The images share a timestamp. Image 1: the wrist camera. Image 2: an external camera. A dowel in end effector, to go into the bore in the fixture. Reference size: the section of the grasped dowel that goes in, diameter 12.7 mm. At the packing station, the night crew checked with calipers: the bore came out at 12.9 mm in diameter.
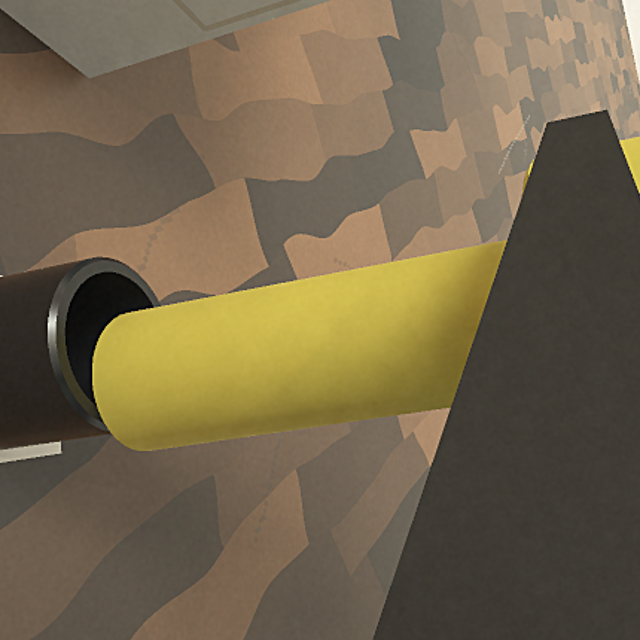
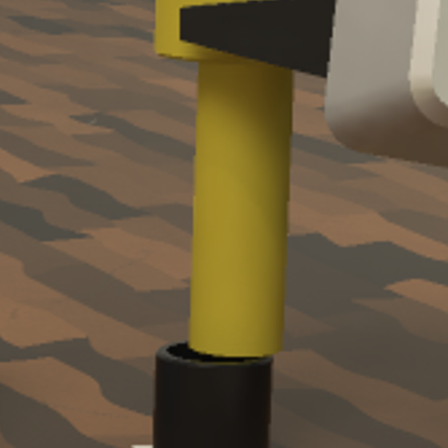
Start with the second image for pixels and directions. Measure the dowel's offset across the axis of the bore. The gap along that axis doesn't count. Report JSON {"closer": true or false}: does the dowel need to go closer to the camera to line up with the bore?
{"closer": true}

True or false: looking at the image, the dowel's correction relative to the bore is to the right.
False

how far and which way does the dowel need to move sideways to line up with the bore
3 mm left

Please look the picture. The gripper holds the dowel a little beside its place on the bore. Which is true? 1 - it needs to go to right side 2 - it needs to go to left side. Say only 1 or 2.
2
